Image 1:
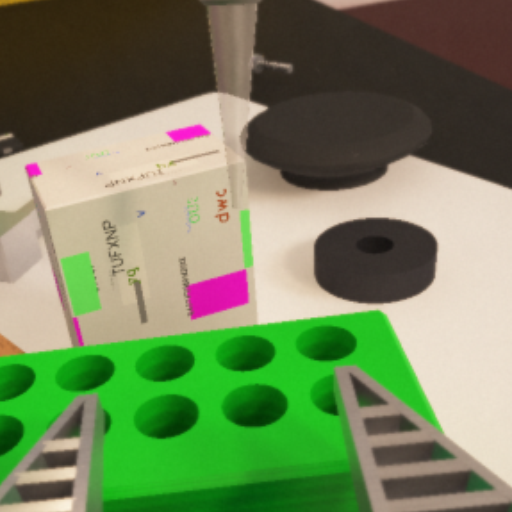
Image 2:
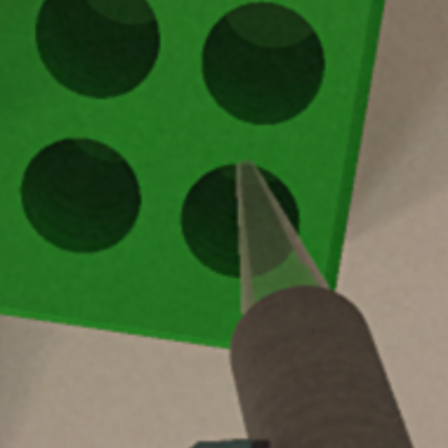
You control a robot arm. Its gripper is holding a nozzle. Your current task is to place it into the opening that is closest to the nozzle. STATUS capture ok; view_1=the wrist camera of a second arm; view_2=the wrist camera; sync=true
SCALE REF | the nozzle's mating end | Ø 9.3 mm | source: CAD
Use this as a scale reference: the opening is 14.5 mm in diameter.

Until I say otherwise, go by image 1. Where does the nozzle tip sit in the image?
[236, 207]
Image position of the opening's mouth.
[245, 352]
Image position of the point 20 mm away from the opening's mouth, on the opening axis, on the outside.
[238, 281]
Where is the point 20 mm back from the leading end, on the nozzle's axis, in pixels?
[234, 107]
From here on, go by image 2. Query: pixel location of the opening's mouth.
[263, 64]
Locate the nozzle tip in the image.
[245, 167]
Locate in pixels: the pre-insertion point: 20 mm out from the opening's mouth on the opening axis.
[256, 110]
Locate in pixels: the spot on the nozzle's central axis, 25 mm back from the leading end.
[278, 276]
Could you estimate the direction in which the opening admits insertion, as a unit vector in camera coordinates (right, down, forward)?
[-0.01, -0.46, 0.89]
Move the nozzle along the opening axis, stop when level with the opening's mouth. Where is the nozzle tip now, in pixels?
[260, 73]
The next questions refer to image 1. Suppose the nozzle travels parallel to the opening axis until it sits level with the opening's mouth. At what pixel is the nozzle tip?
[249, 352]
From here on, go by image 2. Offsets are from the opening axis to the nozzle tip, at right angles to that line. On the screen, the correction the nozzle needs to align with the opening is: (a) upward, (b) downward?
(a) upward
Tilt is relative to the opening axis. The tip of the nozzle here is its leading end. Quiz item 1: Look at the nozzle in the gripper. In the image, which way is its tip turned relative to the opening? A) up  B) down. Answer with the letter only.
A
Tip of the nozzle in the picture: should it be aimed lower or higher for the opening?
lower
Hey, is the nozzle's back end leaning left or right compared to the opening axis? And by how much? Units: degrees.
9.1 degrees right
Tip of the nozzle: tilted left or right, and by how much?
Left by 9.1°
